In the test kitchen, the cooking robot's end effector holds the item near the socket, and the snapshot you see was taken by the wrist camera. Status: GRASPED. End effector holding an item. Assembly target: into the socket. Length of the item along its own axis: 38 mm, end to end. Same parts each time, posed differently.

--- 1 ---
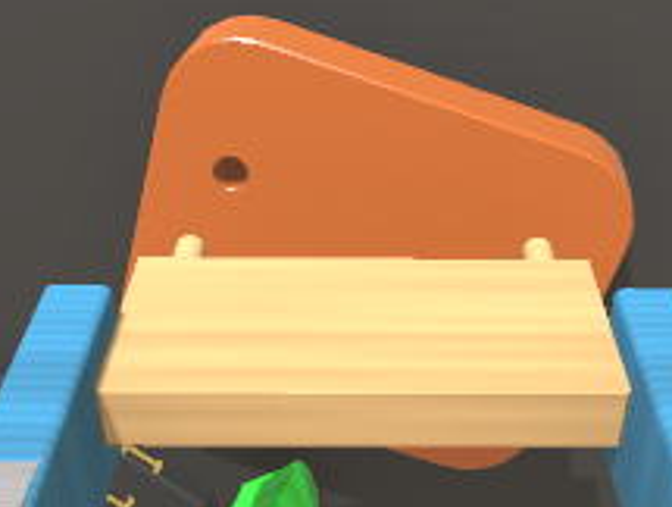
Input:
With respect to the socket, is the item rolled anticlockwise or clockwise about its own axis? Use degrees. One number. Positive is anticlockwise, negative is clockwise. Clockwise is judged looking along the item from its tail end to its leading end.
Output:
16
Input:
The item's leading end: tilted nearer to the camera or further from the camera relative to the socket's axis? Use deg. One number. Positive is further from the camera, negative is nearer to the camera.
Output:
-1
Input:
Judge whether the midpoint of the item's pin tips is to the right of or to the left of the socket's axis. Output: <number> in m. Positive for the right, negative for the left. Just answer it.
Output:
-0.0028
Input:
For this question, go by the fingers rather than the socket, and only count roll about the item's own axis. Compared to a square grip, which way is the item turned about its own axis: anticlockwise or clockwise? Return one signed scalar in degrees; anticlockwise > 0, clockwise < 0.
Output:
0
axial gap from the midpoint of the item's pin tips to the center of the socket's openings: 0.0073 m

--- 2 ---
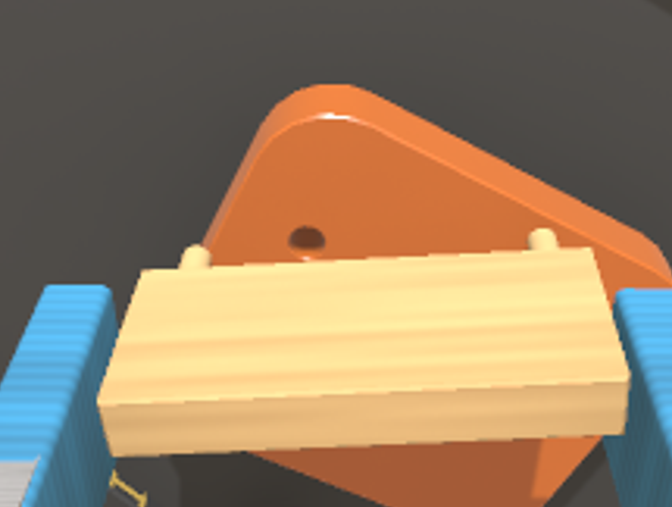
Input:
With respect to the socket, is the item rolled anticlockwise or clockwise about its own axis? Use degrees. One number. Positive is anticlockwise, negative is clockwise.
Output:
32
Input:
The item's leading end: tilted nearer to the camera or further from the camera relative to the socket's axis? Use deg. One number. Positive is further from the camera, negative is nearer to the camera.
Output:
0
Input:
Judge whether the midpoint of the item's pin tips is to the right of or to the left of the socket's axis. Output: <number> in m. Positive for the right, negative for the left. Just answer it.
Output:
-0.0115
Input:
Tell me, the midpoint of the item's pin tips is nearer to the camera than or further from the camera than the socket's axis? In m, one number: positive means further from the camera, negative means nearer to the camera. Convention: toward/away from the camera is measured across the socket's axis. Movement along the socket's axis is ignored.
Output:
-0.0117
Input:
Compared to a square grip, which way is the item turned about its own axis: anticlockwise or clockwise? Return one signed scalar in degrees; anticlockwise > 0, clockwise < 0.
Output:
4
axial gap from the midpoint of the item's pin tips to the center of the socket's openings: 0.0006 m
